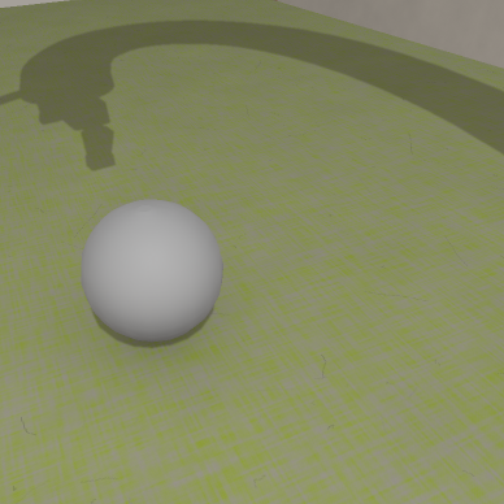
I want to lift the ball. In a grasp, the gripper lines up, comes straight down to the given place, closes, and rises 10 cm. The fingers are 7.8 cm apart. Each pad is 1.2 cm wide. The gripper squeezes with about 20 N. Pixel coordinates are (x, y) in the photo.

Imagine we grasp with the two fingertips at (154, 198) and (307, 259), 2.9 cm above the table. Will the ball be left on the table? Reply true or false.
true
